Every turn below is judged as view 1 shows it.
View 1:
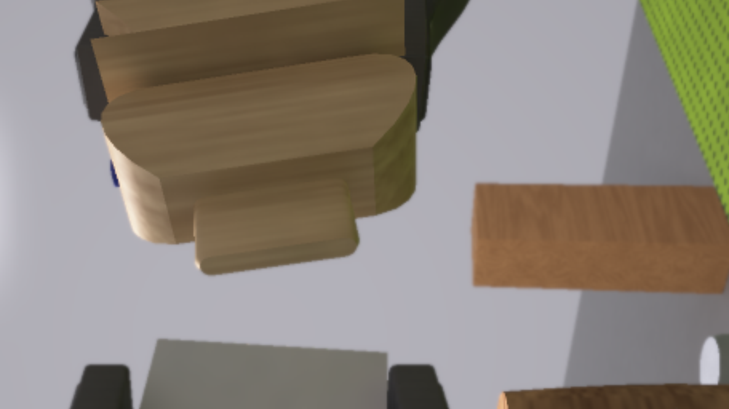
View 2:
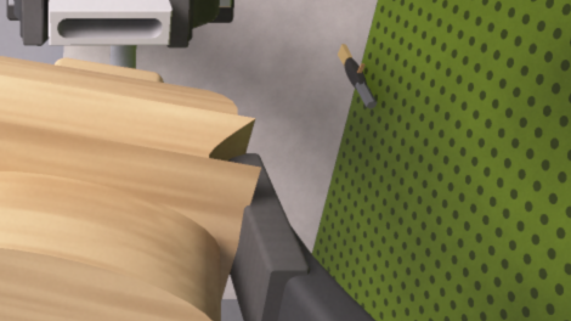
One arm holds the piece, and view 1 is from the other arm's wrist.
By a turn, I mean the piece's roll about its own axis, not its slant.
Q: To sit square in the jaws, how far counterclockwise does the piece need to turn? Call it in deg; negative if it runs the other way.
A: -6
